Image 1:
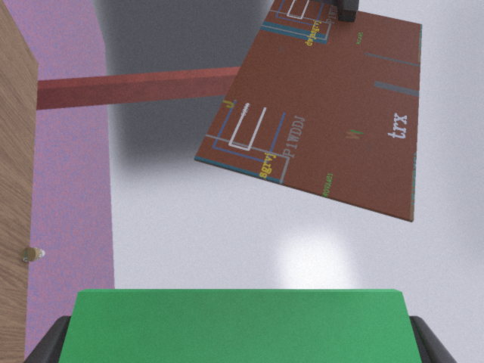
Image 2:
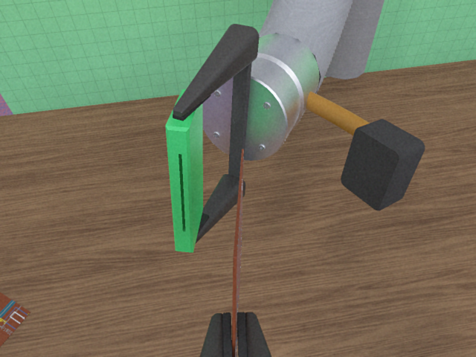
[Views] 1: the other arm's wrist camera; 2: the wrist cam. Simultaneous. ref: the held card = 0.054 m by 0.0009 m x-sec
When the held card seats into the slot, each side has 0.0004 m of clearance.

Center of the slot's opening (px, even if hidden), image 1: x=248, y=293
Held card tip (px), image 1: x=298, y=189
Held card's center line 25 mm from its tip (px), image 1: x=317, y=119
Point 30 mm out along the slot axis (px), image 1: x=247, y=205
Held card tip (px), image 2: x=241, y=203
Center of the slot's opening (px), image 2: x=182, y=196
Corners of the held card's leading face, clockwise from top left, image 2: x=241, y=151, x=243, y=151, x=241, y=249, x=239, y=249
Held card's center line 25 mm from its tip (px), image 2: x=240, y=229
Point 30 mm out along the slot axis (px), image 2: x=169, y=239
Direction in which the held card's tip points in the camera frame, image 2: [0.04, -0.36, 0.93]
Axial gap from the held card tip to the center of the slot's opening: 13.3 mm
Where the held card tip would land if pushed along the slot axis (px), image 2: x=243, y=185
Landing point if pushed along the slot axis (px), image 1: x=304, y=238
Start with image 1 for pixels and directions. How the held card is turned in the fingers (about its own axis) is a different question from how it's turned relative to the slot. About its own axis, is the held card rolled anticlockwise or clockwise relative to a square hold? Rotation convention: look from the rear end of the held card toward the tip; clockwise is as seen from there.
Clockwise
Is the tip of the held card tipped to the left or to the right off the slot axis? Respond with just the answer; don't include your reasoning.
Left
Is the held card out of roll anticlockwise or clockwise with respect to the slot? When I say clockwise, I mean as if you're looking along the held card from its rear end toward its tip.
Anticlockwise
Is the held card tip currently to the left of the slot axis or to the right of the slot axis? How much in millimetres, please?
14.5 mm right
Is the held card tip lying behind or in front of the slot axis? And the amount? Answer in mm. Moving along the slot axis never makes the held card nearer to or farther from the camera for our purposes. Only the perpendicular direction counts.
30.4 mm in front
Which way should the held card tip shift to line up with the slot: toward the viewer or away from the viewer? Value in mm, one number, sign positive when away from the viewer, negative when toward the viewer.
+30.4
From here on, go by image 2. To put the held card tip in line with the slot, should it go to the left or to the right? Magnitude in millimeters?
29.7 mm left
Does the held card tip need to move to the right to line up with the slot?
No
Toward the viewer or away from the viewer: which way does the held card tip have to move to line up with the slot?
Away
